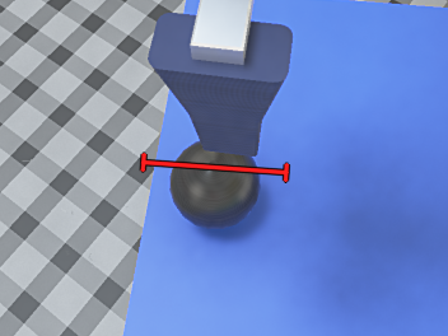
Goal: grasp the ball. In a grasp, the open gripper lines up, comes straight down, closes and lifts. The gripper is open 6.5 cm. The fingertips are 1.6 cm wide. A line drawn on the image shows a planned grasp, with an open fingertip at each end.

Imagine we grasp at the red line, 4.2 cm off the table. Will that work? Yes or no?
No
